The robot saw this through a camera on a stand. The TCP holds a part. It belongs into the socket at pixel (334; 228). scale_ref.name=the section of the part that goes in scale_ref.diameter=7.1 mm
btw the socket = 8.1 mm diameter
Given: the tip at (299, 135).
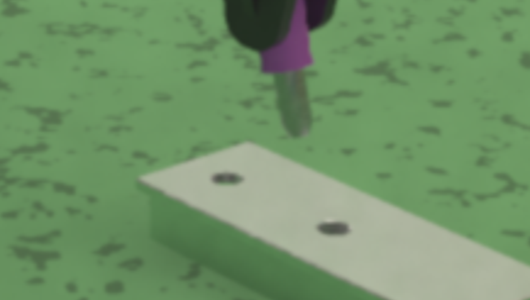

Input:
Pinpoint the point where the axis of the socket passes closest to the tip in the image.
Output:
(339, 120)

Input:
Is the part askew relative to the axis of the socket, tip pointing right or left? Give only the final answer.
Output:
Right

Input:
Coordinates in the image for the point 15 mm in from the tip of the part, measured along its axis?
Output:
(288, 69)

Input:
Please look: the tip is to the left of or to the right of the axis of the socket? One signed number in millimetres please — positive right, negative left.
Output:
-8.7

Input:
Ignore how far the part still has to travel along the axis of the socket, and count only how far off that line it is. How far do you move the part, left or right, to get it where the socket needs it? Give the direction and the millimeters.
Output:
8.7 mm right

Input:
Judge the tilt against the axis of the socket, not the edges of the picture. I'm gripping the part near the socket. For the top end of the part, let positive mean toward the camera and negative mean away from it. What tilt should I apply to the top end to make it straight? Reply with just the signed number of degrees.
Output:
11

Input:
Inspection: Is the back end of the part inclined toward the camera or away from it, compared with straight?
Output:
The back end is inclined 11° away from the camera.

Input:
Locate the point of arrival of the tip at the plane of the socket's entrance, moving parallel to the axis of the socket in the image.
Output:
(295, 244)

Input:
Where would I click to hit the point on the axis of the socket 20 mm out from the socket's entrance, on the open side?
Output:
(338, 148)

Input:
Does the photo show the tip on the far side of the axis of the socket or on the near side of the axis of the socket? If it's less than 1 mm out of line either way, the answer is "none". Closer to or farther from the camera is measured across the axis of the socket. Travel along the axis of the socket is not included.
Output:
Near side

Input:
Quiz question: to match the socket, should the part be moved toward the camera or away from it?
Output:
Away from it

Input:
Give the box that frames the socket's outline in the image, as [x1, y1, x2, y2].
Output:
[316, 221, 351, 235]

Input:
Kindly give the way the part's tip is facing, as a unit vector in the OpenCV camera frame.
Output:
[0.18, 0.94, 0.28]

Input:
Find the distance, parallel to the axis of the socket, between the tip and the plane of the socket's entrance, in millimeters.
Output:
26.6 mm

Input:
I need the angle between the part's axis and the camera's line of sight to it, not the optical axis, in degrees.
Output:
79
